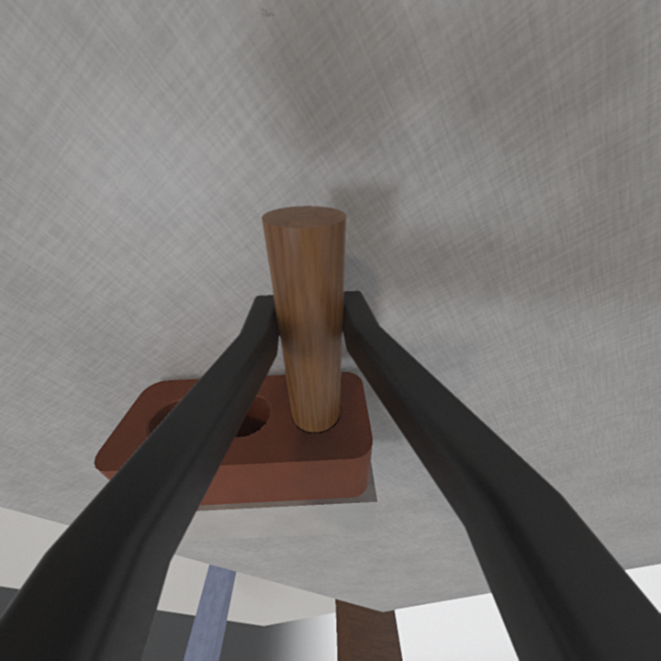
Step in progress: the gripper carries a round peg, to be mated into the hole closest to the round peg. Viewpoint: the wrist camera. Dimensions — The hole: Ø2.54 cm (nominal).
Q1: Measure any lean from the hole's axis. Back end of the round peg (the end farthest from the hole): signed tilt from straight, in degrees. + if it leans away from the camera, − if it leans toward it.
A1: -2.8°
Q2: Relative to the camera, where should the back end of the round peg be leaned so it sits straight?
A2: Away from the camera
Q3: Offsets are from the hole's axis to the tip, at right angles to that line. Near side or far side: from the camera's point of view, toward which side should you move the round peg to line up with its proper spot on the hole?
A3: Far side
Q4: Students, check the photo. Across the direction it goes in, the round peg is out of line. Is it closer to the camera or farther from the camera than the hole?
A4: Closer
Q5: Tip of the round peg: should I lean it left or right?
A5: Right.
